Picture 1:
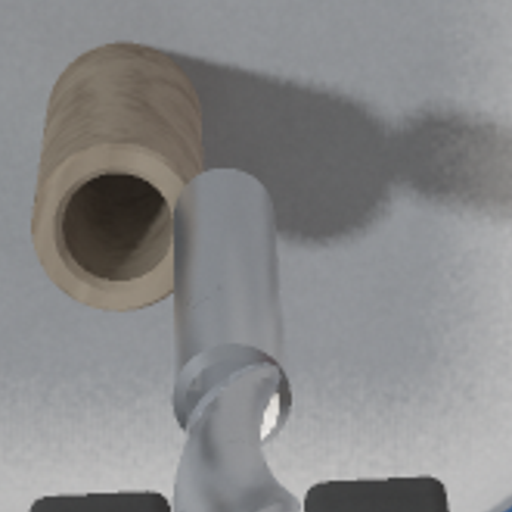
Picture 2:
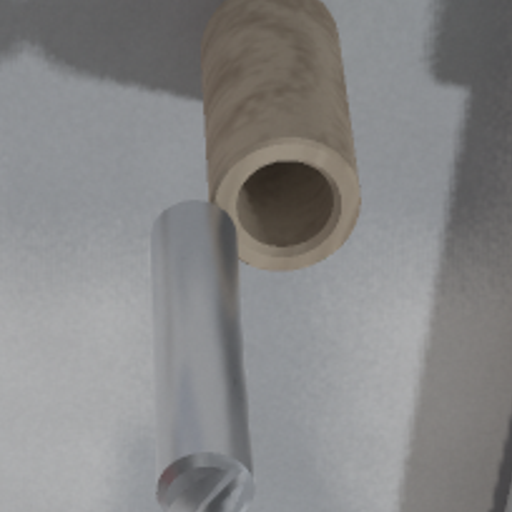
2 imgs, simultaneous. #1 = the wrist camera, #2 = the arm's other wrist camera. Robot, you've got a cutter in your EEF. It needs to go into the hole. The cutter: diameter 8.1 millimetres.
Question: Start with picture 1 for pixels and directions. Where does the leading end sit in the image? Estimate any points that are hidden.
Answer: (223, 214)

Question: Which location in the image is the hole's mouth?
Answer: (117, 230)

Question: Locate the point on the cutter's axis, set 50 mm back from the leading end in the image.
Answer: (236, 492)

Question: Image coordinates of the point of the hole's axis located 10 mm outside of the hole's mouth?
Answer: (115, 276)

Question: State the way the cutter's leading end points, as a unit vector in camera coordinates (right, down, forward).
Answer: [0.00, -0.56, 0.83]

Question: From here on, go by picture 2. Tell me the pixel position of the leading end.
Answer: (193, 233)

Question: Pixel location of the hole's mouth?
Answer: (285, 208)

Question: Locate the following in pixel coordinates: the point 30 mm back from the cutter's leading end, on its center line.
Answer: (203, 444)

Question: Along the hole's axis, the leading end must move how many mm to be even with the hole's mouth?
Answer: 1 mm

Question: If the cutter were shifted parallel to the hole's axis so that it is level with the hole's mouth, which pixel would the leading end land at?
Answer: (193, 226)

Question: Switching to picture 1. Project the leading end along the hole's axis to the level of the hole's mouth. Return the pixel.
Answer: (223, 209)

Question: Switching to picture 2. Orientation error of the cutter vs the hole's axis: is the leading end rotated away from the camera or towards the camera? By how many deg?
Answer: 0°

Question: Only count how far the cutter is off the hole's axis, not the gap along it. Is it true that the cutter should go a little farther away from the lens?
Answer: No

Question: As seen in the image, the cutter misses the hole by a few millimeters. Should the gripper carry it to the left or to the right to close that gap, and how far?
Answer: To the right, 9 mm

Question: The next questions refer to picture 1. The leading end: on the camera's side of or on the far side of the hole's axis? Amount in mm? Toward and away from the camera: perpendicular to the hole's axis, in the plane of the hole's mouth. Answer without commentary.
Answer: camera's side, 2 mm

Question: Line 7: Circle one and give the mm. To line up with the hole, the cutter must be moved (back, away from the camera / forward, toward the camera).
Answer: Back, away from the camera, 2 mm
